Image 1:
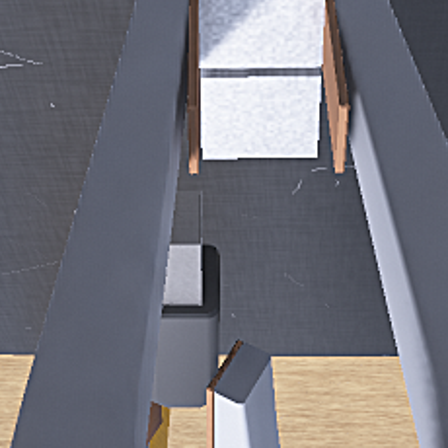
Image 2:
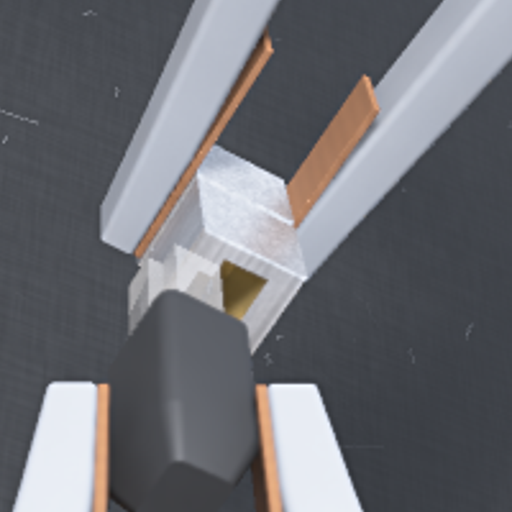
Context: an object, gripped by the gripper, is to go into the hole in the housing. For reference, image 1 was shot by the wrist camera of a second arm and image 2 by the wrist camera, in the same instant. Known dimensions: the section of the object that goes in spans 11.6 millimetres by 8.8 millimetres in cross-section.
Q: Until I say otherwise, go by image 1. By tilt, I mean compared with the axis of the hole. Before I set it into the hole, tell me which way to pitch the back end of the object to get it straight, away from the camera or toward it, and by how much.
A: Toward the camera by 2°
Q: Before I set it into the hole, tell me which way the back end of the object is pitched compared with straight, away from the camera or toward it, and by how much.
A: Away from the camera by 2°
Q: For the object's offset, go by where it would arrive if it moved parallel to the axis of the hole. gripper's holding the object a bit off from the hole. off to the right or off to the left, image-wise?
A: to the left
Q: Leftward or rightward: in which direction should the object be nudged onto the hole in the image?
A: Rightward
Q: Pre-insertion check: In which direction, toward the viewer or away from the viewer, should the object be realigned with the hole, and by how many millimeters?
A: Away from the viewer, 5.7 mm
